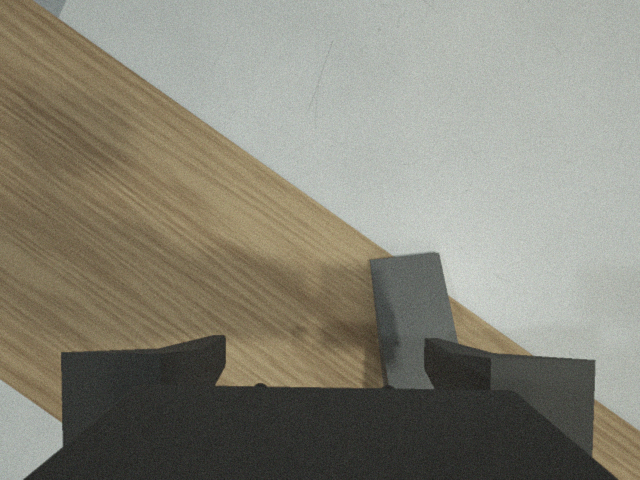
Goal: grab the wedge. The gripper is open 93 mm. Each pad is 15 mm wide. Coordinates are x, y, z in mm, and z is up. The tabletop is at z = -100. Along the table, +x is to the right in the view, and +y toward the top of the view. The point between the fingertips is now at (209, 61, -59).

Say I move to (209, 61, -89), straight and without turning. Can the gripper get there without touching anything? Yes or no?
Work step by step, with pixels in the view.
Path of the gripper's tip: (324, 351) to (324, 330)
Height above the table: 41 mm to 11 mm
After 25 mm, a finger hits the wedge at (418, 346).
Answer: No

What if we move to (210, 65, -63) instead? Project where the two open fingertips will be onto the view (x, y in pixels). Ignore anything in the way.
(229, 338) and (423, 341)

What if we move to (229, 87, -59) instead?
(268, 295) and (468, 297)
